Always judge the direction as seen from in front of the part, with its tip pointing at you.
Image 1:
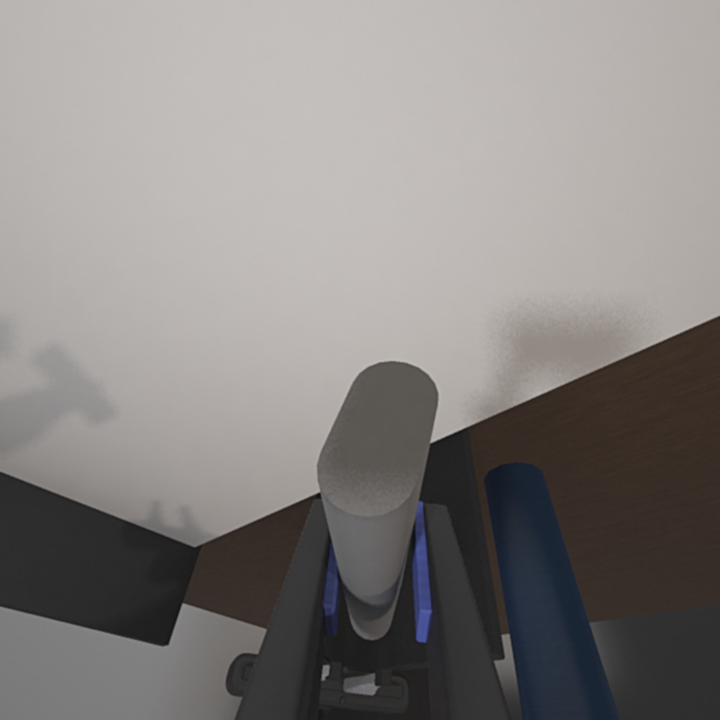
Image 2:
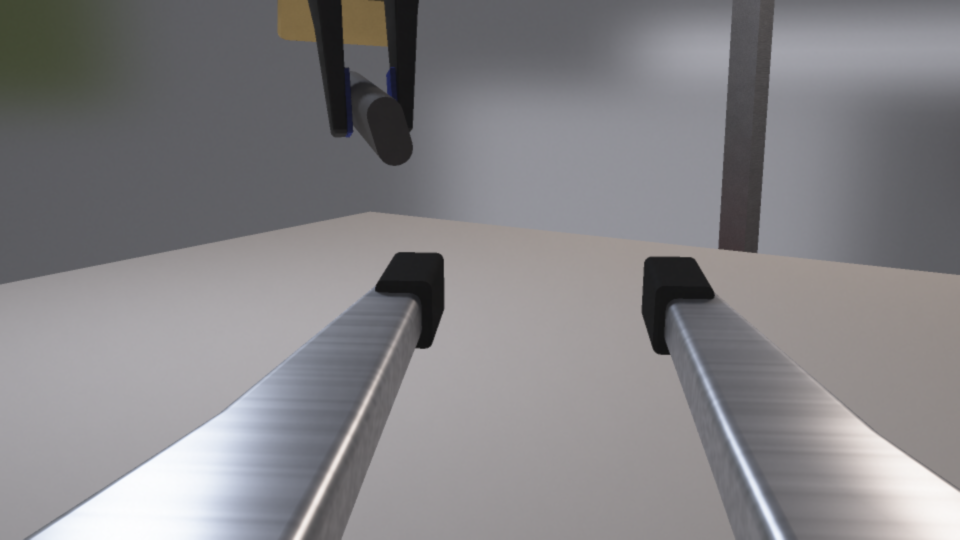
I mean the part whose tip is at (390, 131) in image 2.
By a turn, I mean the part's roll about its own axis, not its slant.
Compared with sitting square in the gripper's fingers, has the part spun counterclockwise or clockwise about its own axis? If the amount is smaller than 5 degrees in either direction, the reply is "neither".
Counterclockwise
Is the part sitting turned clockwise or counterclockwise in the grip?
Counterclockwise
